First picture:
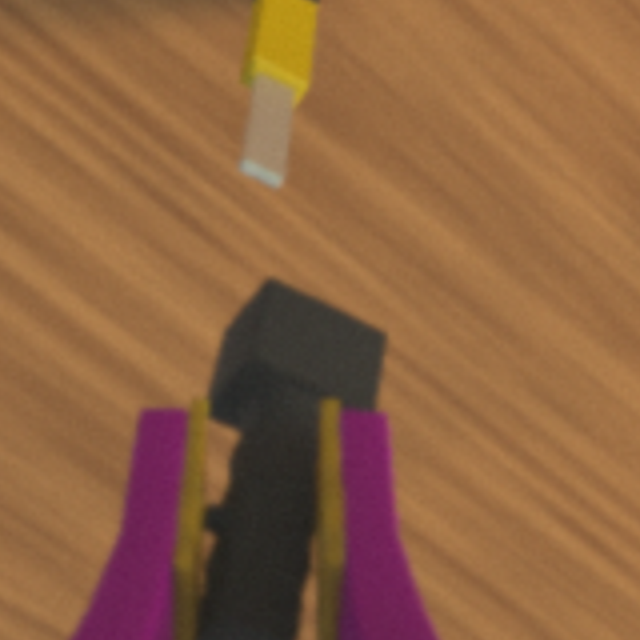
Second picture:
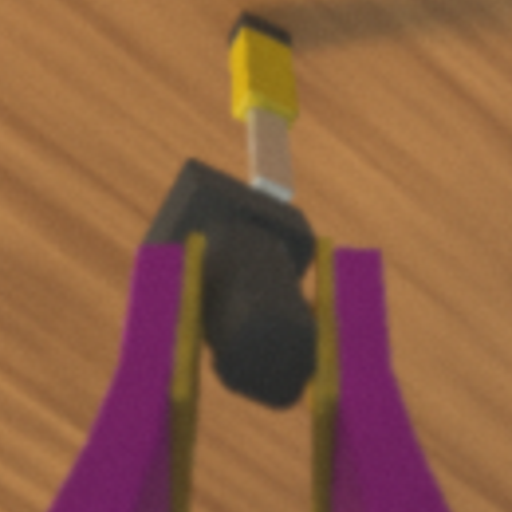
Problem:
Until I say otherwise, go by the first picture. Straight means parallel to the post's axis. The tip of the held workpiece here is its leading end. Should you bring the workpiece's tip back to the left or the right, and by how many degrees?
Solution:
The left, 4.8°

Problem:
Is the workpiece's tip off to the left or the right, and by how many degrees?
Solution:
The right, 4.8°

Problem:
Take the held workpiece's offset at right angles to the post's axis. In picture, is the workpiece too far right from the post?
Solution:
Yes

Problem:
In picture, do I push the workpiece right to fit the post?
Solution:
No

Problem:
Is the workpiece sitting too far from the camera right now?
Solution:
Yes

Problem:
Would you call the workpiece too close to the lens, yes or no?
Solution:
No

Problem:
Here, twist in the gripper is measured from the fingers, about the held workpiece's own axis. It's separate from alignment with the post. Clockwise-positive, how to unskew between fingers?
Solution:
-26.7°

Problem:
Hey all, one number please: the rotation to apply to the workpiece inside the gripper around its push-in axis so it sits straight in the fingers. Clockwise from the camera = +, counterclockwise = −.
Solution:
-26.7°

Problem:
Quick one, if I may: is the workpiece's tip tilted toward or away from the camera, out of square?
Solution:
Toward

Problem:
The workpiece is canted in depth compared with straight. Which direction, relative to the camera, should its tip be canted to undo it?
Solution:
Away from the camera
